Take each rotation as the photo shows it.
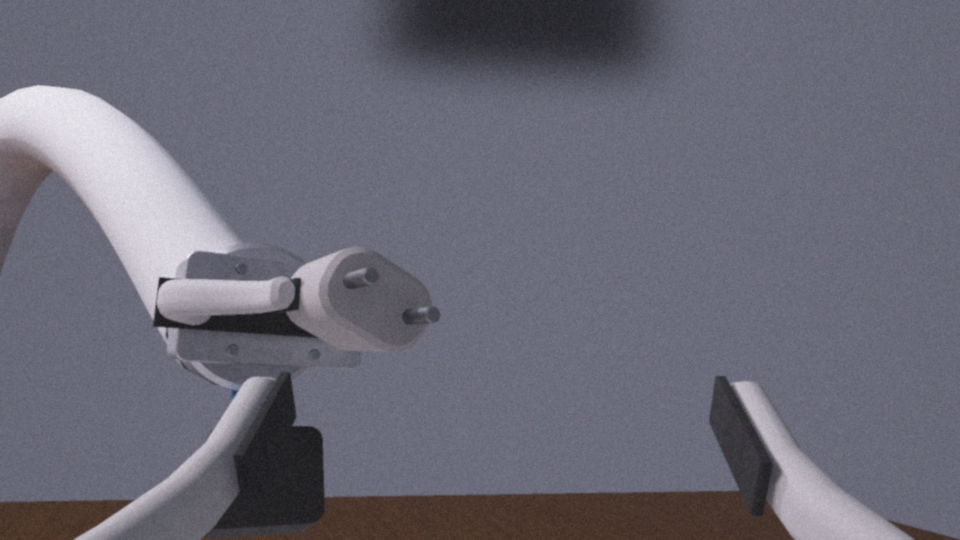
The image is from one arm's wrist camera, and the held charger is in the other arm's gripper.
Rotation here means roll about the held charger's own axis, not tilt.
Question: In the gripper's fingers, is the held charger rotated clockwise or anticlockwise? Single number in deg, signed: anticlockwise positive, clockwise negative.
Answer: -25
